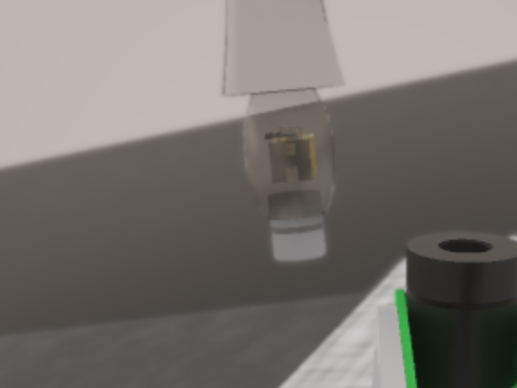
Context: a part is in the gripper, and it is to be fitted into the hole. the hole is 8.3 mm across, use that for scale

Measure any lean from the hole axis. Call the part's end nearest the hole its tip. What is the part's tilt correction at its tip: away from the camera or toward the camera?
The tip needs 5.6° away from the camera.
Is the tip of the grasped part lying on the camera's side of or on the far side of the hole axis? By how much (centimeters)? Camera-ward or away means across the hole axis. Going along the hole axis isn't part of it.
Camera's side, 2.42 cm
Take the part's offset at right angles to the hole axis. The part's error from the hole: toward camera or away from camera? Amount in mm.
Toward camera, 24.2 mm.
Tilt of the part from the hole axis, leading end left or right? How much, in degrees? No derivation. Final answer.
Right, 5.5°
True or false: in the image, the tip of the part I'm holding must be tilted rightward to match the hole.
False
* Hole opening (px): [465, 246]
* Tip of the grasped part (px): [300, 256]
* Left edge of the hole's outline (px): [440, 245]
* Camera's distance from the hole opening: 15.0 cm
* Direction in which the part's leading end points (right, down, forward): [0.09, 0.98, 0.19]
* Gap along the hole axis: 0.47 cm
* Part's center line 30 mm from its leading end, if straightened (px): [296, 32]
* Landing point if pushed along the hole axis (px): [300, 288]
